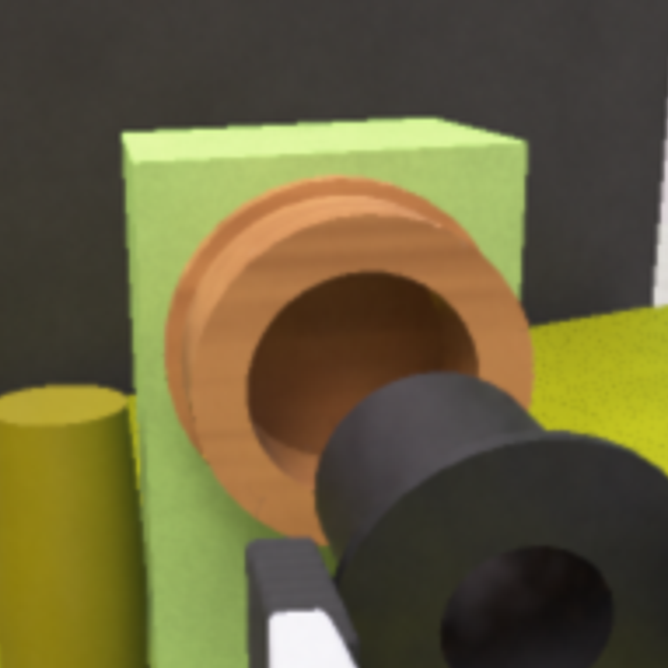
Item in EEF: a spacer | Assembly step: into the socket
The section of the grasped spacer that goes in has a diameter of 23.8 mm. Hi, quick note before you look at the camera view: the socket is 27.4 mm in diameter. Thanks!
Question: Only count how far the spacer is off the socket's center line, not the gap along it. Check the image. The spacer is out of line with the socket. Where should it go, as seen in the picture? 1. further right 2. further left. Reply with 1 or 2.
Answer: 2

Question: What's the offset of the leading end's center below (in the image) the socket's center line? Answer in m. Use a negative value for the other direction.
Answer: 0.0041

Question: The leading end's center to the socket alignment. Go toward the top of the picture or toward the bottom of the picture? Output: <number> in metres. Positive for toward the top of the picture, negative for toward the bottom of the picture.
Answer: 0.0041

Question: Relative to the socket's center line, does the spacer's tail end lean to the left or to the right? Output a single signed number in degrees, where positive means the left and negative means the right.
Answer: -1

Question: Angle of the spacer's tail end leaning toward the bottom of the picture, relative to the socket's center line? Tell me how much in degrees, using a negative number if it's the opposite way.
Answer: 4

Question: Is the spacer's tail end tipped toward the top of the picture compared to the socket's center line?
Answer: No

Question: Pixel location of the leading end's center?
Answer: (430, 484)

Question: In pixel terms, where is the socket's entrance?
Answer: (363, 388)

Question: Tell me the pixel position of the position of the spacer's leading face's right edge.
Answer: (544, 481)

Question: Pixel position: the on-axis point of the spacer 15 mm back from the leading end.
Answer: (474, 549)

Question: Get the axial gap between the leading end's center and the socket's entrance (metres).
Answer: 0.0219

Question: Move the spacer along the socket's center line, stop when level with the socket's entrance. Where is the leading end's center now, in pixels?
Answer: (382, 421)
